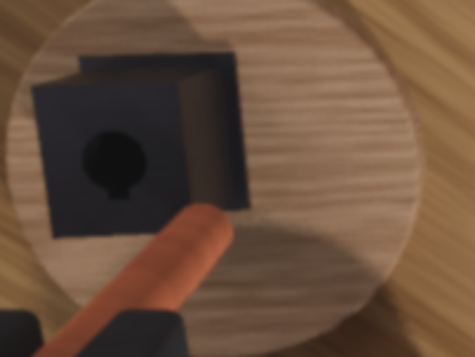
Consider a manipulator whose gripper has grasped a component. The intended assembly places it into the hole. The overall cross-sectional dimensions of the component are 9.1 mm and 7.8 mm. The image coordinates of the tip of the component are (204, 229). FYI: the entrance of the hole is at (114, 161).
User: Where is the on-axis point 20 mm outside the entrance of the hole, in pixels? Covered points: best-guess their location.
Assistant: (41, 198)
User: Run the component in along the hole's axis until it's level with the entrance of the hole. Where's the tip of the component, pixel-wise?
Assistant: (214, 221)
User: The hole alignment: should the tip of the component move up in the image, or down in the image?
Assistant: up
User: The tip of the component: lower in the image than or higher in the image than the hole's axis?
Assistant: lower
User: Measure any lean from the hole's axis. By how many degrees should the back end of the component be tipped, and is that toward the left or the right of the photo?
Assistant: 4°, toward the right.
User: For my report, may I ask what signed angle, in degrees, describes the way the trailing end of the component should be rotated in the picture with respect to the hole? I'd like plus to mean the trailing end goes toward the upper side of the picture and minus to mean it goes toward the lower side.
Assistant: +8°
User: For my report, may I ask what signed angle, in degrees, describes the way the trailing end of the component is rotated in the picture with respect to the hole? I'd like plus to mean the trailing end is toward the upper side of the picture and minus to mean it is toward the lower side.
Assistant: -8°
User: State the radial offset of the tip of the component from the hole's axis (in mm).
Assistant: 15.9
